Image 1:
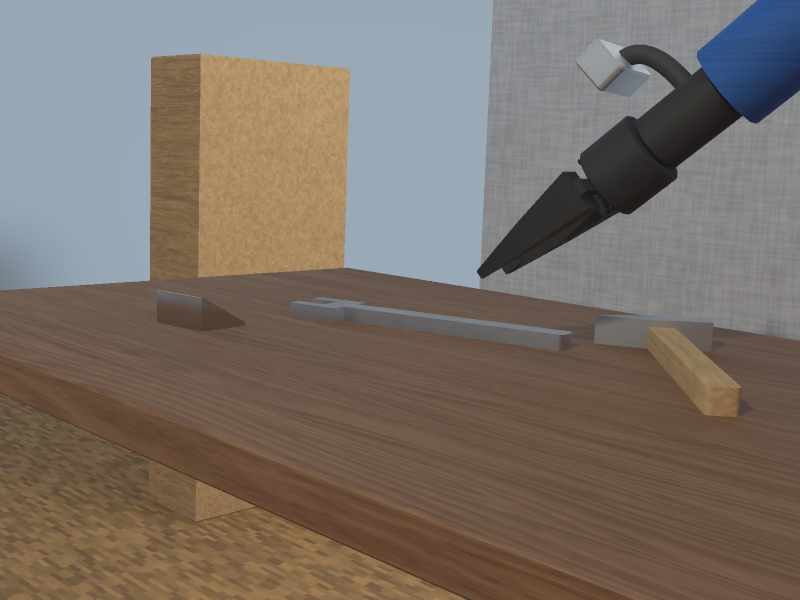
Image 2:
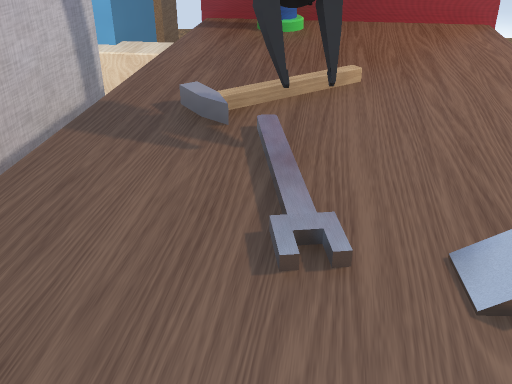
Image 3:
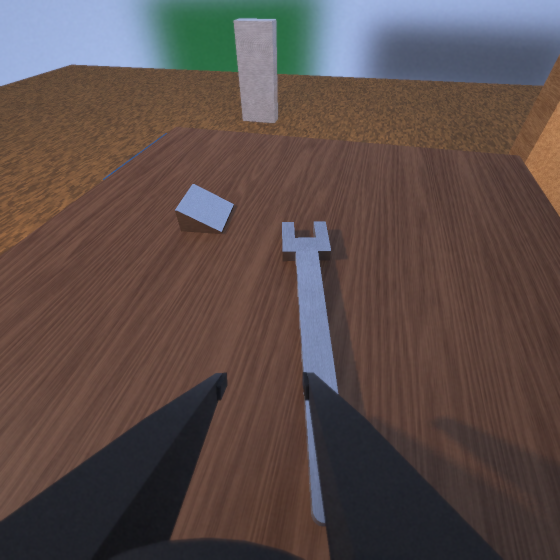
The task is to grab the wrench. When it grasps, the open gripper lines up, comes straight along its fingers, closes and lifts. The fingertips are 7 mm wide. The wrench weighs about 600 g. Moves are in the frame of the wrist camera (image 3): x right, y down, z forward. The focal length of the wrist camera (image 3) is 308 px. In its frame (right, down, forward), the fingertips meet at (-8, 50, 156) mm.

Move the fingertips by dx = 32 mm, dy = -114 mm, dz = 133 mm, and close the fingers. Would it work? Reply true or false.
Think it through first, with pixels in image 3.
Open fingertips: (285, 211) and (326, 210)
Their height above the table: 44 mm
Way in: clear.
Between the pads: nothing. They close 37 mm to the side of it.
Answer: false
